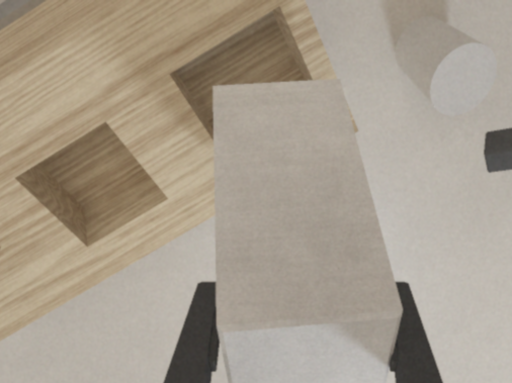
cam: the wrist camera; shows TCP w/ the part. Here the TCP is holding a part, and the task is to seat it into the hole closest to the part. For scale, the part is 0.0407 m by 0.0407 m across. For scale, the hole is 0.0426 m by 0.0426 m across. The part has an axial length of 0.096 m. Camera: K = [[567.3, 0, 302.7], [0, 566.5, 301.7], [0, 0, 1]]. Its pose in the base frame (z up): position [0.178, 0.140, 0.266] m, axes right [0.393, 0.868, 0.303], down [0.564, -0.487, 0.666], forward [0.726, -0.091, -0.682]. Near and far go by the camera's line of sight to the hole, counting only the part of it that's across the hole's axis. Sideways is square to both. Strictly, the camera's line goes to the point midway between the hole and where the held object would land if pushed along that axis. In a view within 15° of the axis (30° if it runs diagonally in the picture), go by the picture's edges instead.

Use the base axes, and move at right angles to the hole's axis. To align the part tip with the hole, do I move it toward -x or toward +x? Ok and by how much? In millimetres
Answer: 9 mm -x
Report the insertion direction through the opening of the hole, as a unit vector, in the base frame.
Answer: [0.00, 0.00, -1.00]
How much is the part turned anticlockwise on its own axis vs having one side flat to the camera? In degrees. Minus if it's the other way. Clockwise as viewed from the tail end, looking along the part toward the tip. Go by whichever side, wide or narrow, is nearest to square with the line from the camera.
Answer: -5
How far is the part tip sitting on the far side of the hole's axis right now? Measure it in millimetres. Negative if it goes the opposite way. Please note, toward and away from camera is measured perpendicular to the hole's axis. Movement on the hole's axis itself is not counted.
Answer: 9
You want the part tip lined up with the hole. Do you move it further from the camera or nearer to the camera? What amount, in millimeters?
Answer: 9 mm nearer
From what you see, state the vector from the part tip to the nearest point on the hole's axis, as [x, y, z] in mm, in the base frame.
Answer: [-9.1, -0.7, 0.0]
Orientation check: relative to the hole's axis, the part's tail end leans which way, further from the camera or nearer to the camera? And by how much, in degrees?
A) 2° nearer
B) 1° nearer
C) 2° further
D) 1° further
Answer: C
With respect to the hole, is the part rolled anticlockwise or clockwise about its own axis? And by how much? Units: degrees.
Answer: 23° clockwise
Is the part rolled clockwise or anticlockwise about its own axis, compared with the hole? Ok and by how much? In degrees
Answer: 23° clockwise
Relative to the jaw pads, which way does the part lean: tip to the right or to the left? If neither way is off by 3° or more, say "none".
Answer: Left
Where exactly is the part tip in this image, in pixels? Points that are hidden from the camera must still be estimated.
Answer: (278, 134)
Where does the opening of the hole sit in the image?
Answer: (253, 93)
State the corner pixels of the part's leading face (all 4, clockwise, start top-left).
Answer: (217, 87), (335, 80), (330, 174), (229, 181)
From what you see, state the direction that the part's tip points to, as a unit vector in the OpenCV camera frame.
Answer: [-0.11, -0.78, 0.61]
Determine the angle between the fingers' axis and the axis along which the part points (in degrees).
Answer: 6
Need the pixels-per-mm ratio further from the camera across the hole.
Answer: 2.7
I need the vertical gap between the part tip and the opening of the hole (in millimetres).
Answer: 17
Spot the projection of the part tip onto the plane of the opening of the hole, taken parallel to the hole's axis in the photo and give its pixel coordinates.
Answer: (266, 113)
